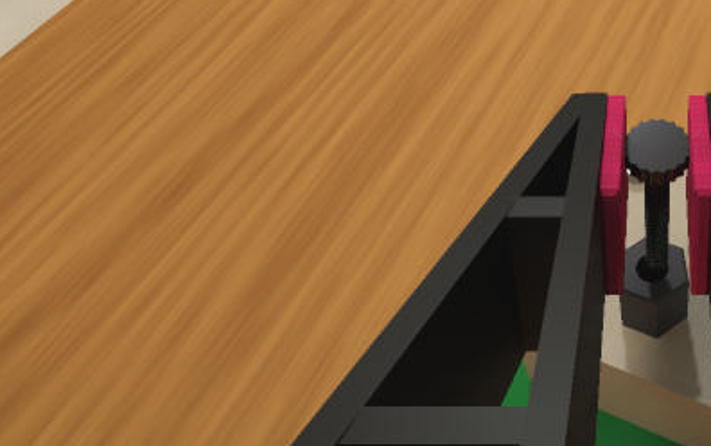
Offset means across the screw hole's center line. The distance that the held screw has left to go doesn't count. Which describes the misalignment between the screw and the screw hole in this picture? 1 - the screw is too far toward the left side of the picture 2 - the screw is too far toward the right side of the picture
2

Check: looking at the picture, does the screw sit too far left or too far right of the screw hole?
Too far right

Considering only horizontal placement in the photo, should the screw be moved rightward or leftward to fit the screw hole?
It should be moved leftward.
